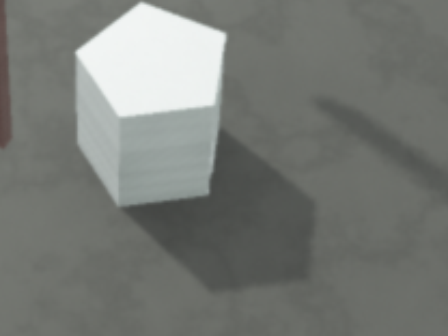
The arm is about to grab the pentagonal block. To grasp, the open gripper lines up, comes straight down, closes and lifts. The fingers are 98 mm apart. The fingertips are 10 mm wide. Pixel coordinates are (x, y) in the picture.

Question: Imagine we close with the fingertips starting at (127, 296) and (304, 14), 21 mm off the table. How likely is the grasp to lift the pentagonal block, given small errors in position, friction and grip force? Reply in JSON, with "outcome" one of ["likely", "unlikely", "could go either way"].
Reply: {"outcome": "unlikely"}
